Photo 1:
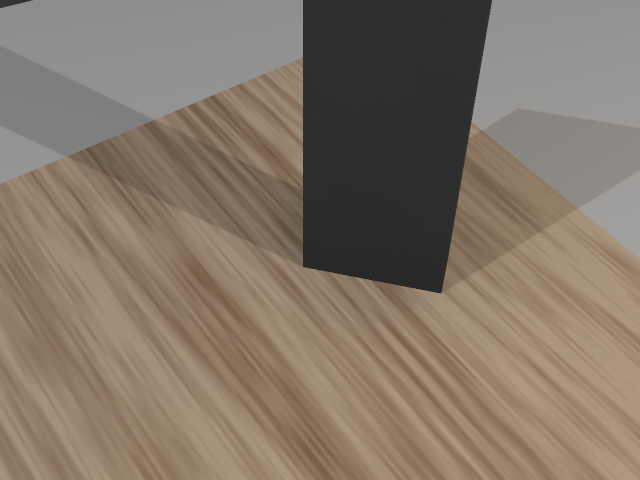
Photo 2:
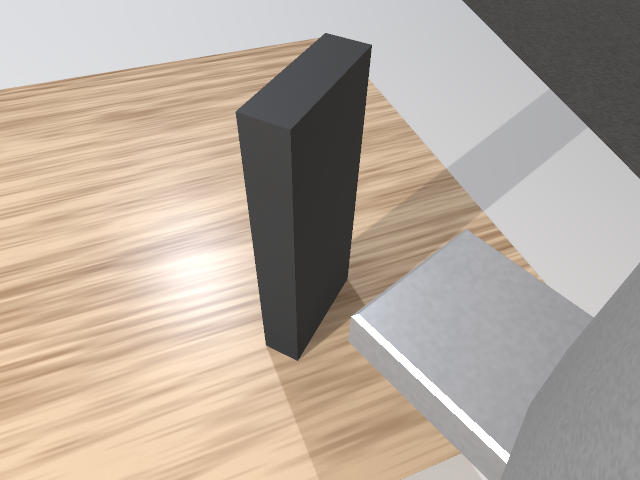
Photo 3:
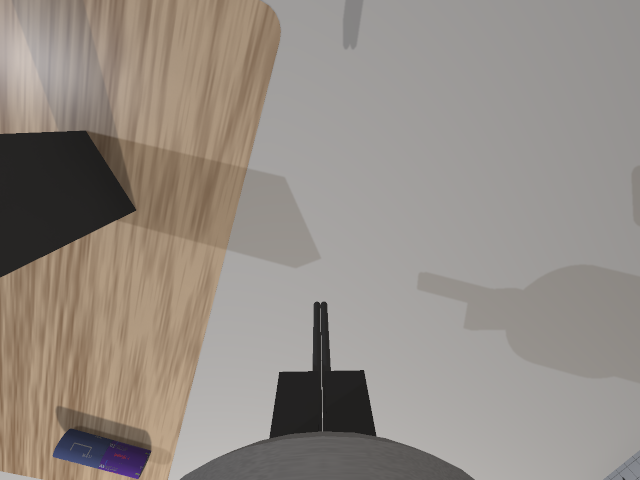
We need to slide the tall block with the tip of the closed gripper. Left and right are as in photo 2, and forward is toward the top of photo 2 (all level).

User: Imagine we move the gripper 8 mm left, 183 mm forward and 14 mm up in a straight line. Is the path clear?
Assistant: Yes.
